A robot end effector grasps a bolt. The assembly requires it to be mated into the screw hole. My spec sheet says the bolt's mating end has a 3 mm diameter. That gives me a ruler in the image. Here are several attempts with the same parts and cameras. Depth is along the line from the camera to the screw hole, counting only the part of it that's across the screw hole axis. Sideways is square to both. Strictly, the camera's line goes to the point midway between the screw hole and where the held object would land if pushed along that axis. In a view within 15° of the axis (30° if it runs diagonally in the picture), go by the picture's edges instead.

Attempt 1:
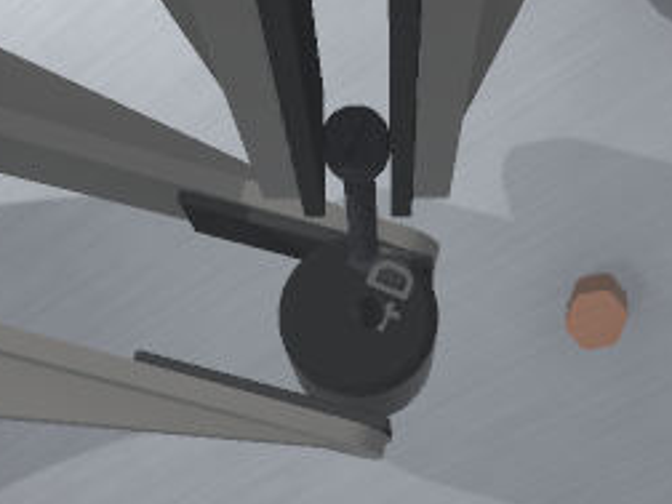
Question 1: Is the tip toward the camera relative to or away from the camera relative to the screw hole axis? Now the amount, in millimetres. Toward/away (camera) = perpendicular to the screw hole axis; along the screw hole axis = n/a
0.0 mm
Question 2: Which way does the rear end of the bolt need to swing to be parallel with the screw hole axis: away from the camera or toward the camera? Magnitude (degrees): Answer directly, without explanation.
0°
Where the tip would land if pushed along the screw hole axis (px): [369, 312]

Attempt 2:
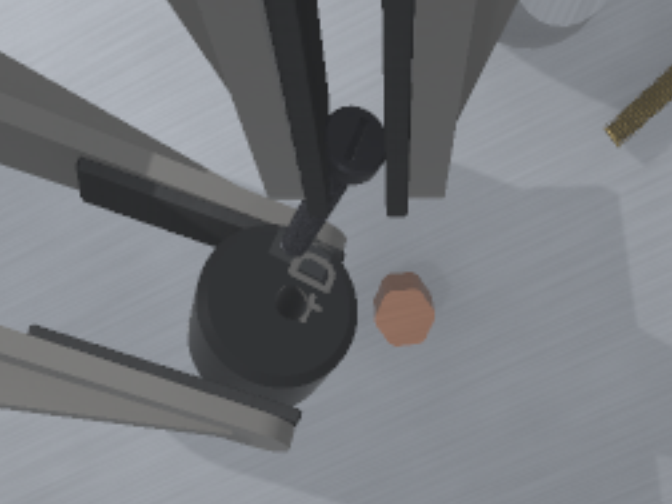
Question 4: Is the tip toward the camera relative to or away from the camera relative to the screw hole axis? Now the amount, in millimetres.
Toward, 1.7 mm
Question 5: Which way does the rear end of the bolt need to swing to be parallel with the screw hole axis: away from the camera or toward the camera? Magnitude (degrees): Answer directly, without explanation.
Toward, 1°
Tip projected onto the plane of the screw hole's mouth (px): [266, 302]

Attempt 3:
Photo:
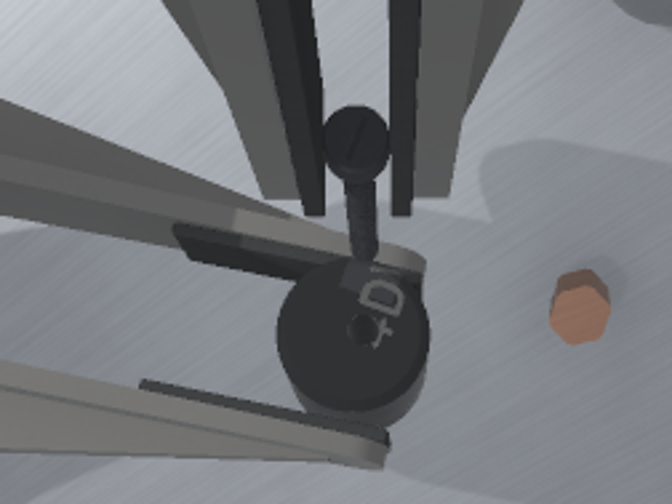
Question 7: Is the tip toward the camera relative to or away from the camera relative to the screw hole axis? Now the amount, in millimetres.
Away, 0.8 mm
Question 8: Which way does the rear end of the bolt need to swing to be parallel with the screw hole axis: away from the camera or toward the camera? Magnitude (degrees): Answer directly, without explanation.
0°
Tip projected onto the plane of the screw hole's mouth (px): [370, 323]

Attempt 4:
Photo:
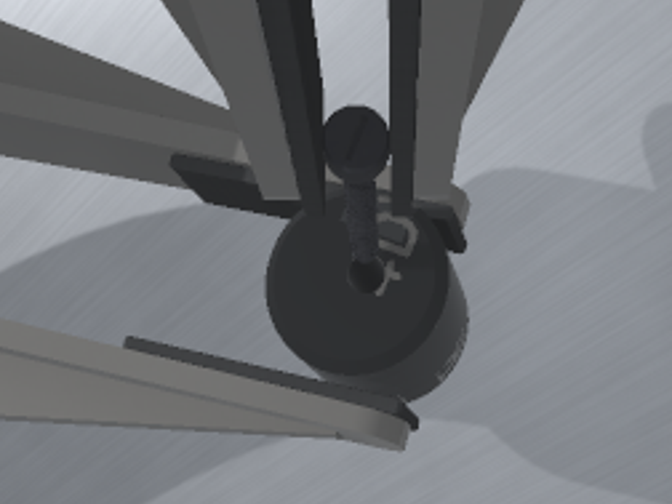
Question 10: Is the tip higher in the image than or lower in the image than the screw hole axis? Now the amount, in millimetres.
Higher, 2.1 mm
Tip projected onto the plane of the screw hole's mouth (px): [368, 255]

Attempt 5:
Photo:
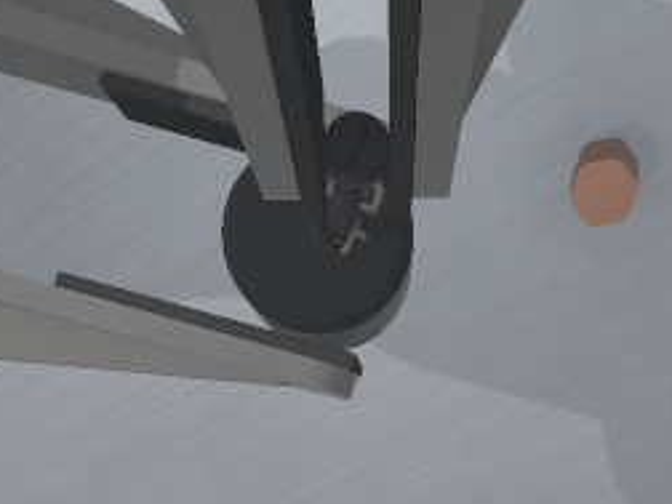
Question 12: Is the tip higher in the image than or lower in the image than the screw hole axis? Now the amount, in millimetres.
Higher, 1.0 mm
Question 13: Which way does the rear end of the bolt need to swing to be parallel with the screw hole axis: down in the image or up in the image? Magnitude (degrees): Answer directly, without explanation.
Up, 1°
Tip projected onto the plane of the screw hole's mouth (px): [342, 220]

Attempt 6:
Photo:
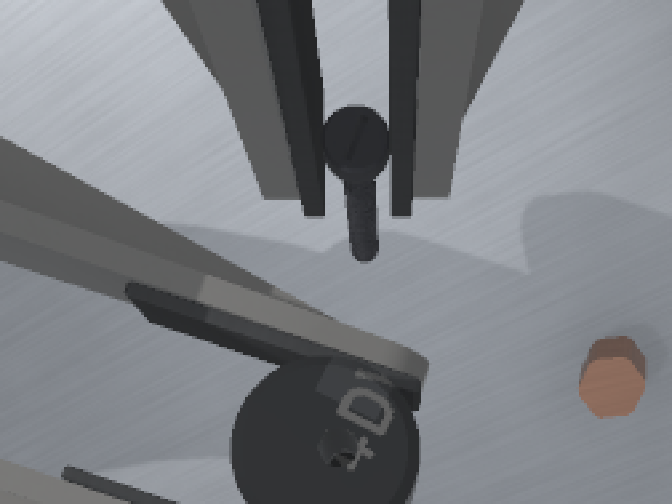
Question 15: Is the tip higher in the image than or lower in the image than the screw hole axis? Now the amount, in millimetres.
Higher, 21.0 mm
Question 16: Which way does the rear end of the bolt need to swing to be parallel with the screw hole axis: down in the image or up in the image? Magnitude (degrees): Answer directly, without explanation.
0°
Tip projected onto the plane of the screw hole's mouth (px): [365, 253]

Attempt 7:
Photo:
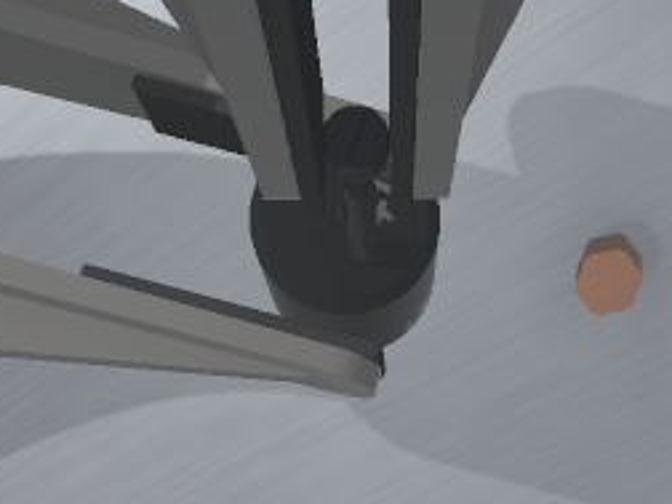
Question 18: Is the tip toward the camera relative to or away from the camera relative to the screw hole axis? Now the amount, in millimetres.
Toward, 4.2 mm
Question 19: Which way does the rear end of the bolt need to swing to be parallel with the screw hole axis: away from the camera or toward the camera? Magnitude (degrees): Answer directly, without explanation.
0°
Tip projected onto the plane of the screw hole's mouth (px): [364, 251]

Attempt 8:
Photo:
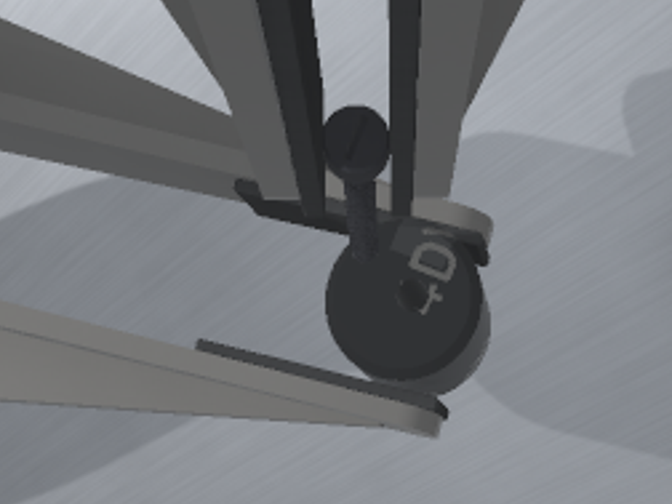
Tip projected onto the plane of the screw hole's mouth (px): [399, 302]
